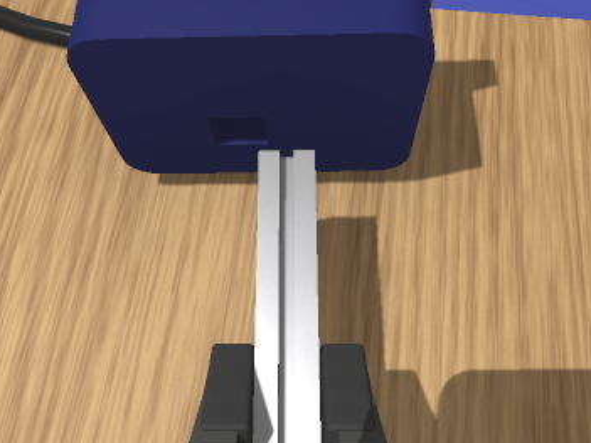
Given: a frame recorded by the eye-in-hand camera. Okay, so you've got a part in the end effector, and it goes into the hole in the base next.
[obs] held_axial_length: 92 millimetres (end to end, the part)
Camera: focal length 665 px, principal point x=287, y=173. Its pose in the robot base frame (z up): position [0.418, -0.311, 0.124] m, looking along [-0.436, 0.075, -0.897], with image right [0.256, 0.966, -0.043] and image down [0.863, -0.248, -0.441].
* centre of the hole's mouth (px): x=239, y=131
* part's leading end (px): x=288, y=163
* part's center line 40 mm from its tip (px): x=288, y=387
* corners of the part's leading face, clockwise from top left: x=258, y=151, x=314, y=149, x=315, y=174, x=263, y=175
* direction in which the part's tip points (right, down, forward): [0.00, -0.90, 0.44]
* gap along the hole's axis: 11.0 mm
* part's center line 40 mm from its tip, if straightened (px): x=286, y=387
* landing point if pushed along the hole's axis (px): x=288, y=112
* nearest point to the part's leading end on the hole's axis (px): x=236, y=180

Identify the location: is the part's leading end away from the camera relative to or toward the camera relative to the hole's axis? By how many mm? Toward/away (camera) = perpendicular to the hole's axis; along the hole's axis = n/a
toward, 8.0 mm

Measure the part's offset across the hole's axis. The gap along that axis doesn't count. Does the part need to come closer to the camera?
No.

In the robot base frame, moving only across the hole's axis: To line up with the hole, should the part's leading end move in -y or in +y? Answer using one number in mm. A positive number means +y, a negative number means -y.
-10.0

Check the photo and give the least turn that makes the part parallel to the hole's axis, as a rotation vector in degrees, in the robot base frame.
[0, 0, 0]

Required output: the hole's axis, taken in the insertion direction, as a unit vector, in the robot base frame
[-0.97, 0.26, 0.00]

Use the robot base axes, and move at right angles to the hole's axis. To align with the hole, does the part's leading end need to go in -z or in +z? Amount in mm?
-z, 7.1 mm
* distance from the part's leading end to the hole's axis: 12.5 mm
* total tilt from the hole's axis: 0 degrees
